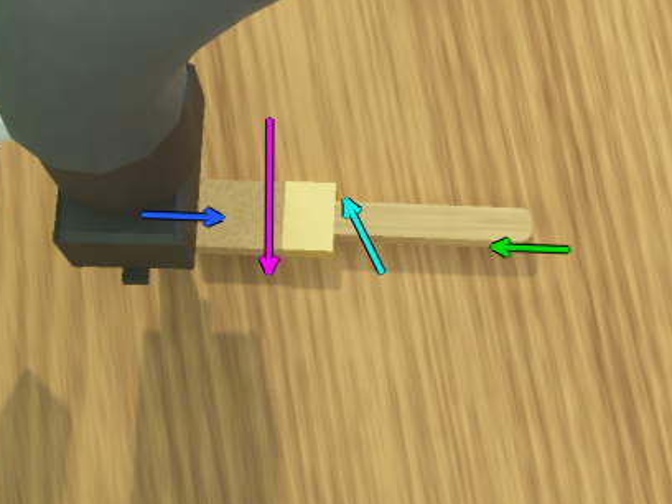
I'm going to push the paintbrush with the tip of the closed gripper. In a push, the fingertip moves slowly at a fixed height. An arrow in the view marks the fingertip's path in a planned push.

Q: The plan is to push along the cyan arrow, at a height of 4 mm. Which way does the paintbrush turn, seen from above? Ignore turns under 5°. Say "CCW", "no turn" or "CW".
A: CCW

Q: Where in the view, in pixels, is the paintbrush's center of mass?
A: (338, 221)

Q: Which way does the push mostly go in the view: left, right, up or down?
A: up
